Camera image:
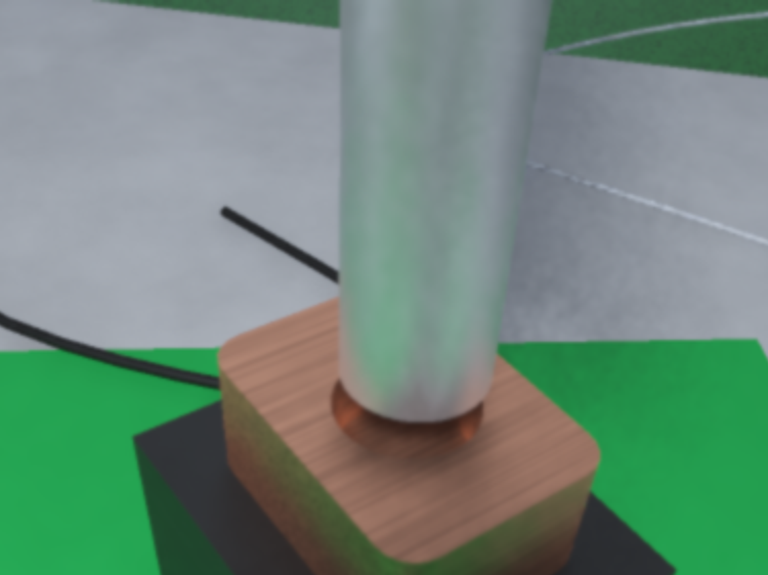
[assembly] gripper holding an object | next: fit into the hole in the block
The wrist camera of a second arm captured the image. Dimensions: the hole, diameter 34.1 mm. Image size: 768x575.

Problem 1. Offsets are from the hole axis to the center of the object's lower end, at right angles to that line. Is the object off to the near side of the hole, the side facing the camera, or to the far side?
far

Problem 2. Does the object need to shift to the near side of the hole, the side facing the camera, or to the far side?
near

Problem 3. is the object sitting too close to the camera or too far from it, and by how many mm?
too far from the camera, 2.0 mm

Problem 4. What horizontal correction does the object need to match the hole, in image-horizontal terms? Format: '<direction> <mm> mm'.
left 1.1 mm

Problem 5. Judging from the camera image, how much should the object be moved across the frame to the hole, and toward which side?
1.1 mm toward the left

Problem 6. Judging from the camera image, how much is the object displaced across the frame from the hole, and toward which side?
1.1 mm toward the right
